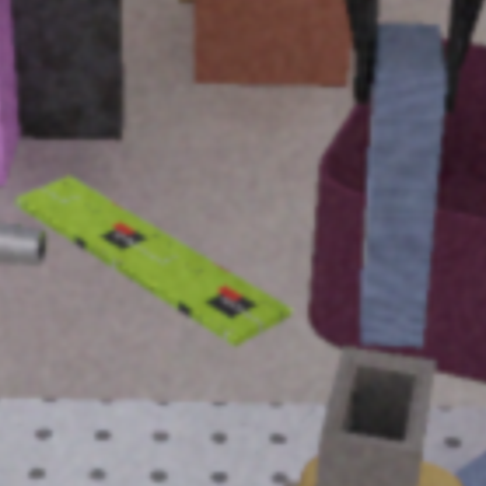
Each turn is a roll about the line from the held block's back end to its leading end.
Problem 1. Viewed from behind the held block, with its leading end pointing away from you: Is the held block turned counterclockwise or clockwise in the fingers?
Counterclockwise

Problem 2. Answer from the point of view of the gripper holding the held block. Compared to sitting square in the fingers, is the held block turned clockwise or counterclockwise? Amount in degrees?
Counterclockwise, 8 degrees
